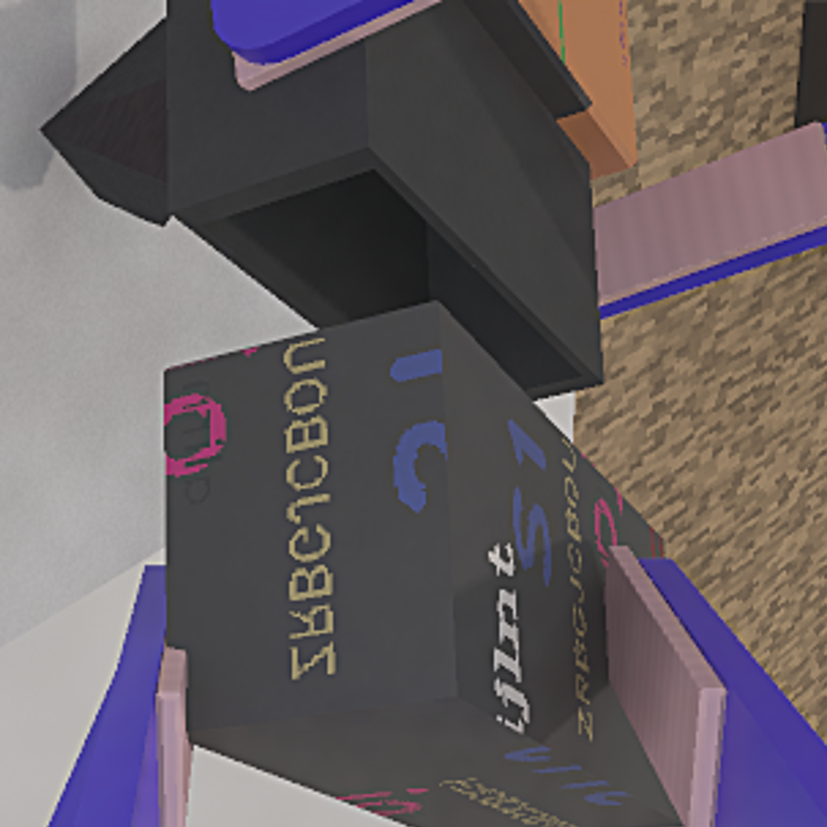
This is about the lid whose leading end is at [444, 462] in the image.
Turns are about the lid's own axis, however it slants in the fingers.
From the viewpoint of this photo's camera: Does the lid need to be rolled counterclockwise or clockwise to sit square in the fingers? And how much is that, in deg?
26° clockwise
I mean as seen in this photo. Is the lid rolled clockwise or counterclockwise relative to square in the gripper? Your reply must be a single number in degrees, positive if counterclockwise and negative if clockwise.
26
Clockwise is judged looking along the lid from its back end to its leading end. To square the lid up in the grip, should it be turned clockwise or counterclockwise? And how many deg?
26° clockwise
